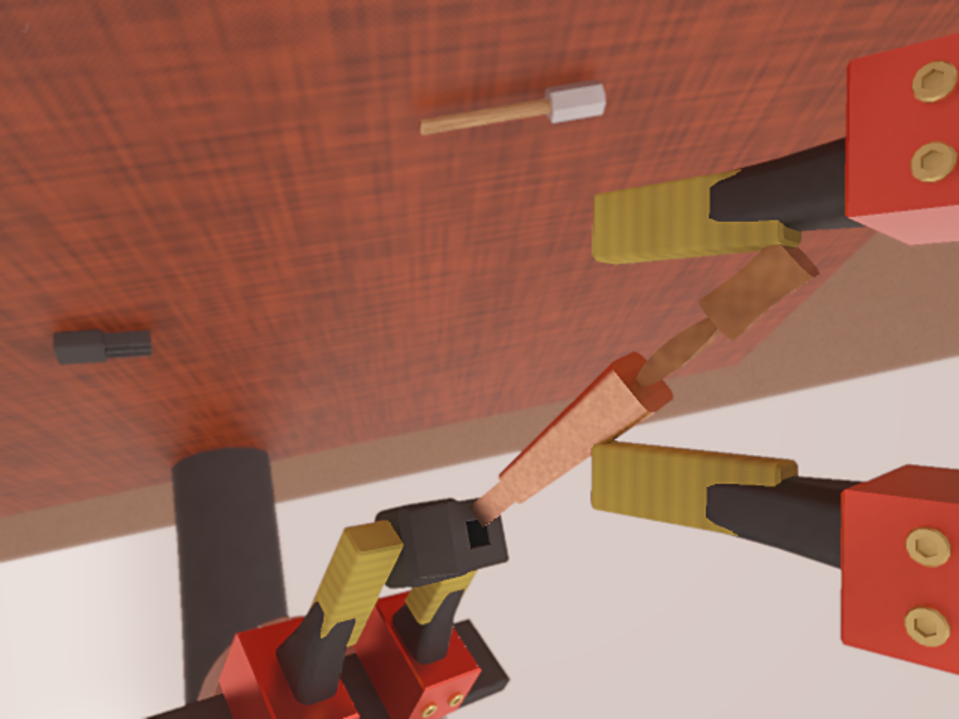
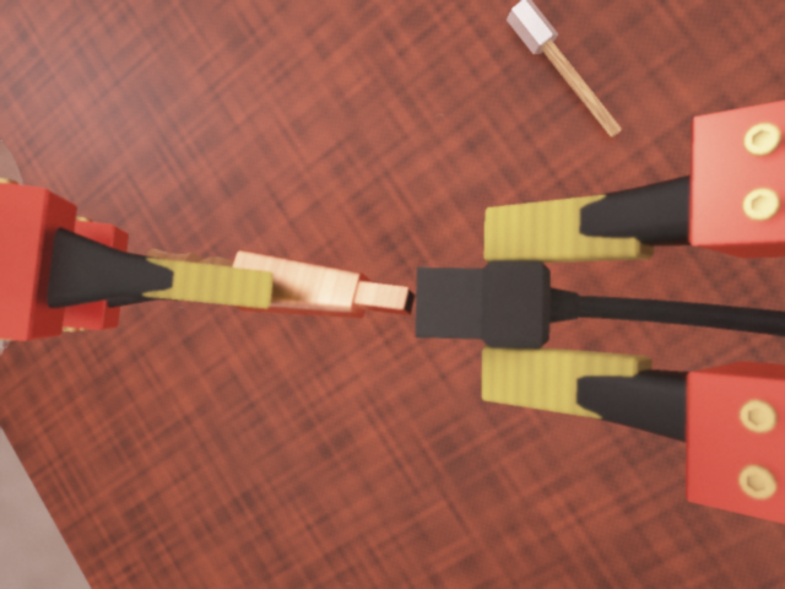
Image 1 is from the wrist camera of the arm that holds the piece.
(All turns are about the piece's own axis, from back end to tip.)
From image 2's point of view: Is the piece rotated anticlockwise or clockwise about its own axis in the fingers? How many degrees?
clockwise, 13 degrees

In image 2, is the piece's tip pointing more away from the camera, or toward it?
toward
